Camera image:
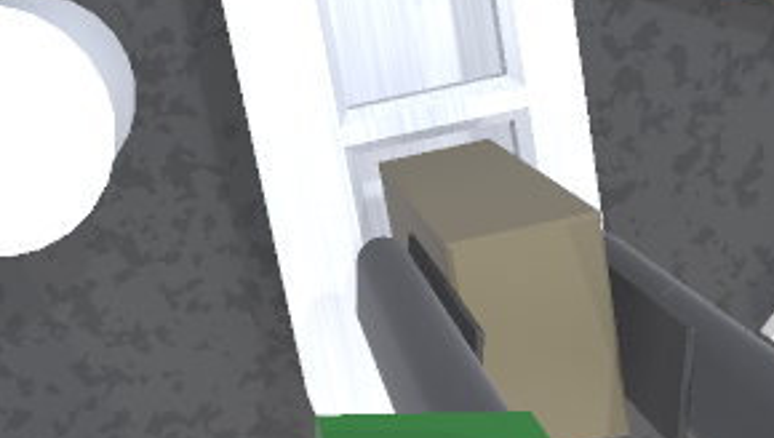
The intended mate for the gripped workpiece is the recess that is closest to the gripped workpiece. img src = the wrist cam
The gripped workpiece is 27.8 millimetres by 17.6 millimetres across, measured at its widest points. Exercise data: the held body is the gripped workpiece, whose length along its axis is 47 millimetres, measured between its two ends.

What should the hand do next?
It's lined up and straight, so guide it straight in.
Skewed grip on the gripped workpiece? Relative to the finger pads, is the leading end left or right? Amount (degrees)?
0°
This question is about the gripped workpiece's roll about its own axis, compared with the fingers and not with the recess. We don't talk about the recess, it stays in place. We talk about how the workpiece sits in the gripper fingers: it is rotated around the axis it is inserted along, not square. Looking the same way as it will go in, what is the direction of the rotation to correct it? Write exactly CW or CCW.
CW
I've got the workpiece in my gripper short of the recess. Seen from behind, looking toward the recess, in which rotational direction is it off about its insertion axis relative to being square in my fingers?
Counter-clockwise
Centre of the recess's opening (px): [456, 245]
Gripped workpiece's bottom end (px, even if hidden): [447, 233]
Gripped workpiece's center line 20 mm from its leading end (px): [479, 271]
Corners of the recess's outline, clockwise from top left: [358, 156], [518, 121], [550, 331], [398, 363]
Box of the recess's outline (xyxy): [358, 121, 550, 363]
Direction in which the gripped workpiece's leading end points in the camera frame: [-0.02, -0.23, 0.97]
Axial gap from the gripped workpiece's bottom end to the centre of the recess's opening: 0.5 mm
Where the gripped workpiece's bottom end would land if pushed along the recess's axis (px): [446, 232]
